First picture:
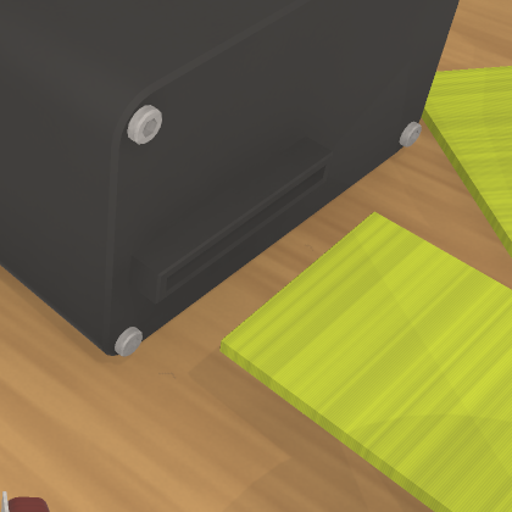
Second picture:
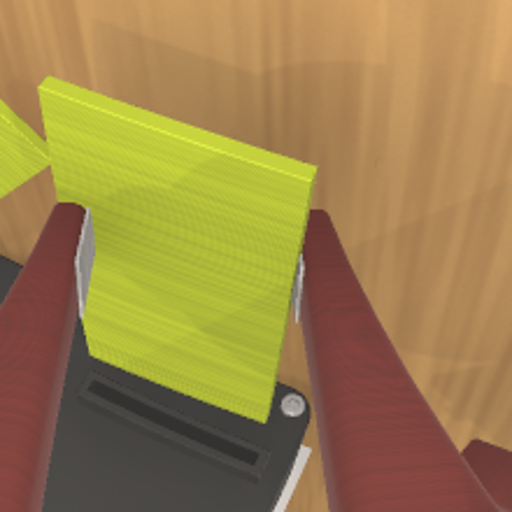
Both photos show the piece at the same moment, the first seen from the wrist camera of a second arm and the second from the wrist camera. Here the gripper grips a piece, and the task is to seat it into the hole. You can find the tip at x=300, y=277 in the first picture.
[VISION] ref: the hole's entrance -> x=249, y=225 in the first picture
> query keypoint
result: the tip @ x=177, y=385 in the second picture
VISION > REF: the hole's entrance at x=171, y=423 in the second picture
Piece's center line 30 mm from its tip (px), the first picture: x=451, y=376
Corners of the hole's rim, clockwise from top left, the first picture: x=167, y=278, x=325, y=164, x=322, y=178, x=165, y=291
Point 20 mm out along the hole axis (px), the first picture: x=341, y=284
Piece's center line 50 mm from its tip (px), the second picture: x=174, y=277
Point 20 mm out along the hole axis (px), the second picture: x=170, y=391
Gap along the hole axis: 12 mm
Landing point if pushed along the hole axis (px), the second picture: x=178, y=404
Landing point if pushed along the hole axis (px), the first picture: x=248, y=243

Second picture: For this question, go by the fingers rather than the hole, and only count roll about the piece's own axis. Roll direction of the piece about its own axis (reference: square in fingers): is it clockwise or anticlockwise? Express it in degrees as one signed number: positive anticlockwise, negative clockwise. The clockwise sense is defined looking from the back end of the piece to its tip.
-22

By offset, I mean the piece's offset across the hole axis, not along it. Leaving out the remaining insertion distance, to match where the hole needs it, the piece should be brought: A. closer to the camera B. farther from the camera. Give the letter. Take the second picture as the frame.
A

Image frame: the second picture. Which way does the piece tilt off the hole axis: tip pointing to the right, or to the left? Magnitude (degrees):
Right, 1°

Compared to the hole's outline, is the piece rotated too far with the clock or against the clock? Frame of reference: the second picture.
against

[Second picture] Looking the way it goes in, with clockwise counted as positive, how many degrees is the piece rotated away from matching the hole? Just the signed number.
-3

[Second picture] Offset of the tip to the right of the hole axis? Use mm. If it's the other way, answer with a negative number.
2

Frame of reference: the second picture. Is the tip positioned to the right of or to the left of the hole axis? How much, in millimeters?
Right, 2 mm
